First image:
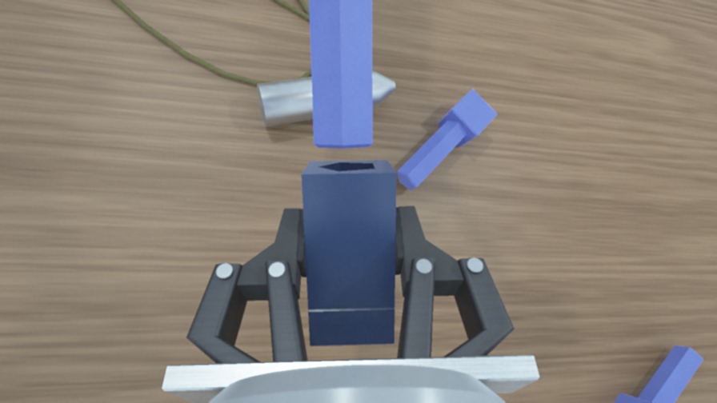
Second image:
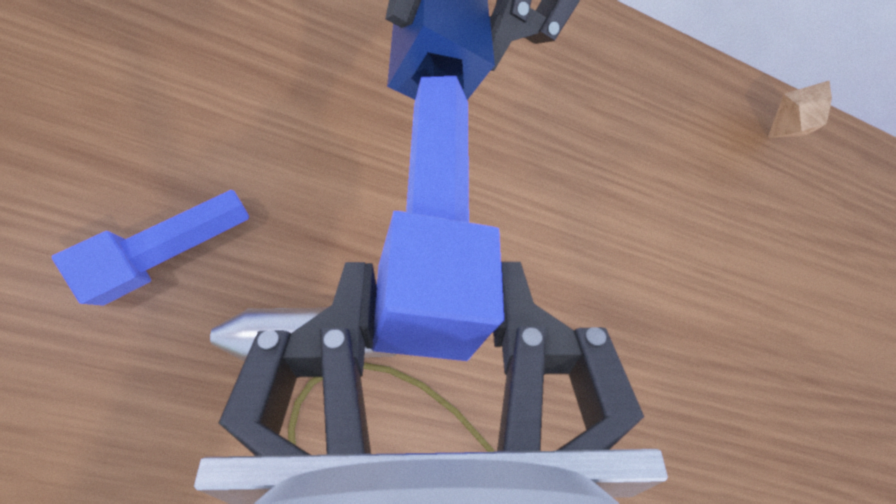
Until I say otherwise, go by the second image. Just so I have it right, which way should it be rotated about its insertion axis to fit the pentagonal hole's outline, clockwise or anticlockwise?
Clockwise
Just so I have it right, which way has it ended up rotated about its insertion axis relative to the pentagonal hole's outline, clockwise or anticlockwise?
Anticlockwise
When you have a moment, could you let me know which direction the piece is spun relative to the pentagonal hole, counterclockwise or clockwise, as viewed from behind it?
Counterclockwise
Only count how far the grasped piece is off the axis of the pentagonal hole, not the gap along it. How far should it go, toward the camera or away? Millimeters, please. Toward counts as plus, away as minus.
+2.9 mm
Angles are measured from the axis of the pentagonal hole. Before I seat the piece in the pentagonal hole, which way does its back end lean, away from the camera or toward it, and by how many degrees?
Away from the camera, by 2 degrees.
